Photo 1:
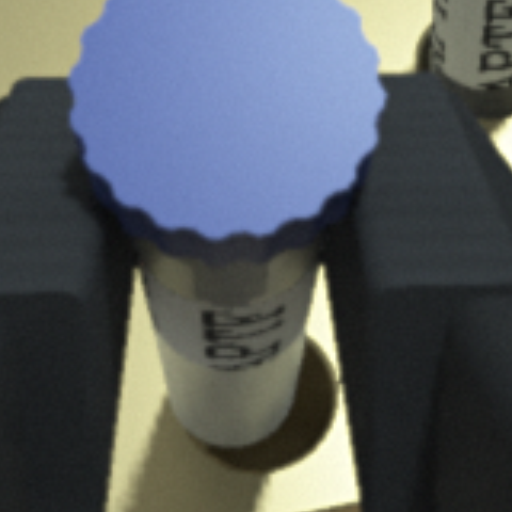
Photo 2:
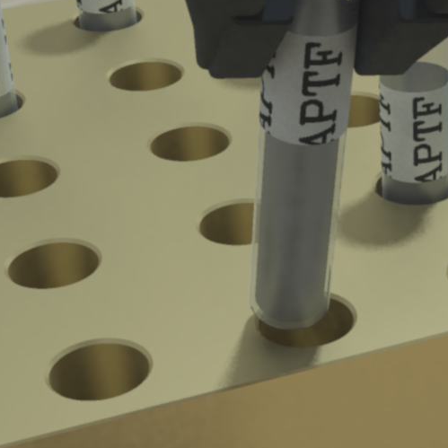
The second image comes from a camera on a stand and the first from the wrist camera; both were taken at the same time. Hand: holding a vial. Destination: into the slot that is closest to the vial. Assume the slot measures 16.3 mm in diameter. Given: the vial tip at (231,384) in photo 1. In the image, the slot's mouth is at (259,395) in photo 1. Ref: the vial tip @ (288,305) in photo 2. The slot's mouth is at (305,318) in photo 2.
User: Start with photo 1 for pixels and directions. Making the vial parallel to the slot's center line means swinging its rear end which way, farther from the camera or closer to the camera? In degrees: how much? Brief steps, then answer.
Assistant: If it were straight, the vial would be seen about 21° from end-on
It's seen about 12° from end-on
Its rear end leans 21 - 12 = 9° closer to the camera, so its tip points farther from the camera
=> Farther, 9°
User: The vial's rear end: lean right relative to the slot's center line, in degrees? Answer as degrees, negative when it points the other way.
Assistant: 3
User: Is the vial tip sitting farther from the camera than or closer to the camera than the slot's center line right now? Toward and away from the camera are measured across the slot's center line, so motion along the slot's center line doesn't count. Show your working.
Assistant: Photo 1: tip at (231,384), slot at (259,395)
Photo 2: tip at (288,305), slot at (305,318)
Let g be the gap along the axis, d the offset away from photo 1's camera, and s the offset to the right in photo 1
s ≈ -2.6 mm
In photo 1 it looks 1.8 mm out along the axis: 0.35 g + 0.94 d + 0.02 s = 1.8
In photo 2 it looks 2.3 mm out along the axis: 0.83 g + 0.52 d + 0.2 s = 2.3
Solving: g = 2.8 mm, d = 0.9 mm
=> Farther
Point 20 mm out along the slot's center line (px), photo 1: (241,323)
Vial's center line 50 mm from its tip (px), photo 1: (229,241)
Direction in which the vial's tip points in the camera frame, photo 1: [-0.01, 0.36, 0.93]
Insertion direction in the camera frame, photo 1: [0.09, 0.49, 0.87]
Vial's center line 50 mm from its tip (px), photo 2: (309,52)
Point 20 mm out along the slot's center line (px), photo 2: (299,216)
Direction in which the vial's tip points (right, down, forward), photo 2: [-0.11, 0.77, 0.63]
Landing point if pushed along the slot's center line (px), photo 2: (289,319)
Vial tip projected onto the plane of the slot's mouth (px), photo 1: (233,393)
